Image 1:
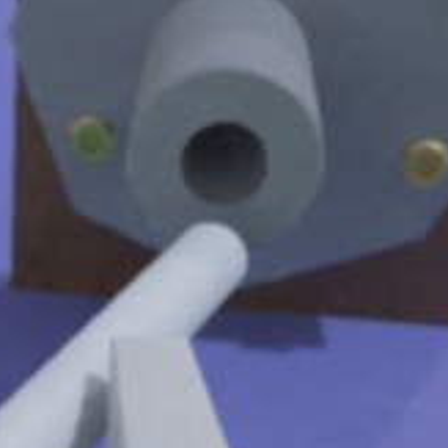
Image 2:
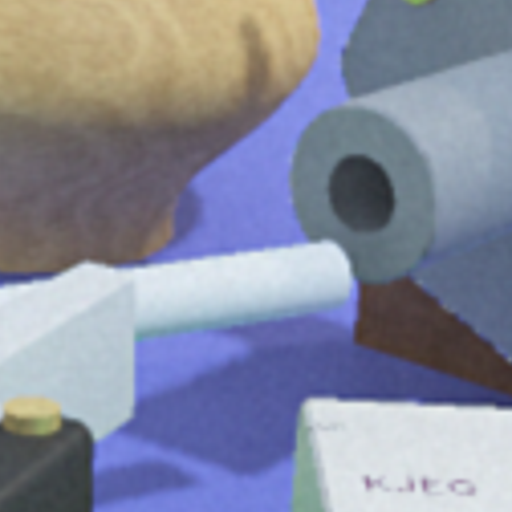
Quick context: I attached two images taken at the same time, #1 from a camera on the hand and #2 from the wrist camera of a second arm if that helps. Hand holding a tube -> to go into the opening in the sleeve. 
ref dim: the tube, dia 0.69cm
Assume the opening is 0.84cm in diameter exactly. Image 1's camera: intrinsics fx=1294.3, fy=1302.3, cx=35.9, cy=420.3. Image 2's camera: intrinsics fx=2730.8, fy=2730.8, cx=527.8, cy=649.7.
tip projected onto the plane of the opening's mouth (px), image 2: (352, 267)
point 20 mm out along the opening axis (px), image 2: (246, 236)
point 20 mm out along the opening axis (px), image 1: (221, 247)
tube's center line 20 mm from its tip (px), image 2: (168, 300)

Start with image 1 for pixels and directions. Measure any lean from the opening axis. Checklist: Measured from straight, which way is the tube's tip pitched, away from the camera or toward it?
The tip is pitched 2.0° away from the camera.

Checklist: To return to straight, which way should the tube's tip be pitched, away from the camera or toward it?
The tip should be pitched 2.0° toward the camera.
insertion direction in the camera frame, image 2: [0.51, -0.34, 0.79]
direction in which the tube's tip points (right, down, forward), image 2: [0.75, -0.21, 0.62]
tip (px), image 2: (330, 275)
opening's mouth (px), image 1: (224, 164)
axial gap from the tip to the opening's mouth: 4.0 mm
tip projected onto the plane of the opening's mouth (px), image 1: (212, 241)
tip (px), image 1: (211, 258)

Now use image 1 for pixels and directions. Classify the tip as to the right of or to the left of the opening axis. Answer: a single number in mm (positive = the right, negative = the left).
-0.9
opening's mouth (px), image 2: (361, 194)

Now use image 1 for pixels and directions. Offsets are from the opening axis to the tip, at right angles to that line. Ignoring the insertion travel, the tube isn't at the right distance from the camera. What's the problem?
It's too far from the camera.

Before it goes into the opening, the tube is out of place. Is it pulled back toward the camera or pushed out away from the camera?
Pushed out
